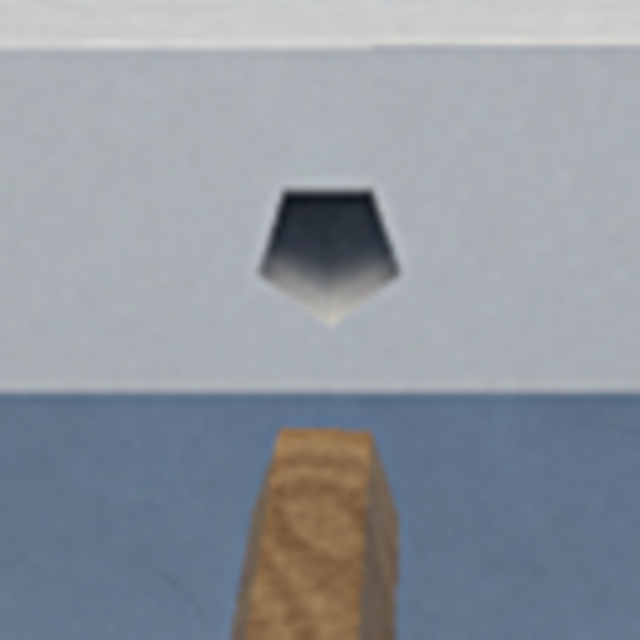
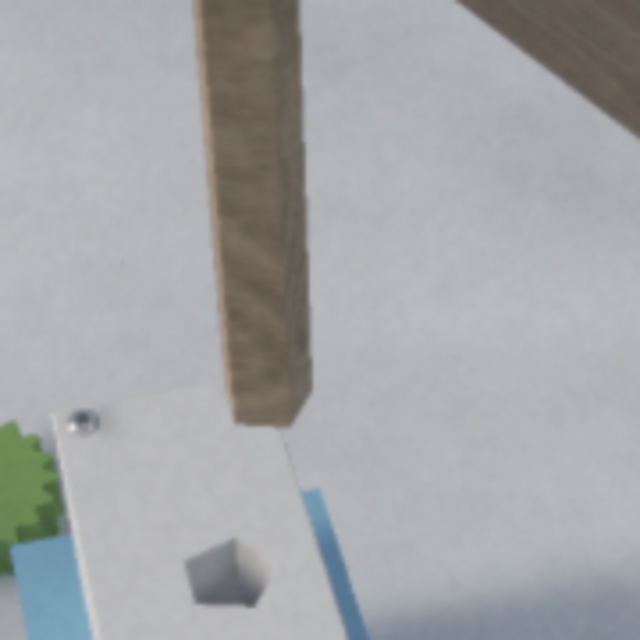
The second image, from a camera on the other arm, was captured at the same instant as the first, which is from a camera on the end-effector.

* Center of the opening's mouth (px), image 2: (229, 574)
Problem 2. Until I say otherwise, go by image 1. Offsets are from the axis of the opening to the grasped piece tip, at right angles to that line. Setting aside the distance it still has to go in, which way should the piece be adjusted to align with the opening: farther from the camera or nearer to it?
Nearer
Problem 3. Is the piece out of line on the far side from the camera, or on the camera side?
On the far side from the camera, 9 mm.
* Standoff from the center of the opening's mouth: 41 mm
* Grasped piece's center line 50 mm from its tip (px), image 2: (252, 162)
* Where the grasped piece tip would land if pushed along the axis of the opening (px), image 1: (327, 324)
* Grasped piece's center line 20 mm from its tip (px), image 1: (314, 592)
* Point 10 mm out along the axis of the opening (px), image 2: (226, 537)
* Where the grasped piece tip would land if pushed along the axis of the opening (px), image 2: (277, 566)
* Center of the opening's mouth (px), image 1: (329, 251)
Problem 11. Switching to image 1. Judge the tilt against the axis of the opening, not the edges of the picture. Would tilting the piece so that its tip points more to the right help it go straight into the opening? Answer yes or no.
no
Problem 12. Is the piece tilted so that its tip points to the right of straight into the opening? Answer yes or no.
yes
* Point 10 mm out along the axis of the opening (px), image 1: (328, 283)
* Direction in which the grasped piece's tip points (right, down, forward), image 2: [-0.03, 0.63, 0.77]
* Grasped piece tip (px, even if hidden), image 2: (266, 401)
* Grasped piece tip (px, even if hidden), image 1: (326, 489)
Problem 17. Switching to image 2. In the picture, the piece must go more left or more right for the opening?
More left
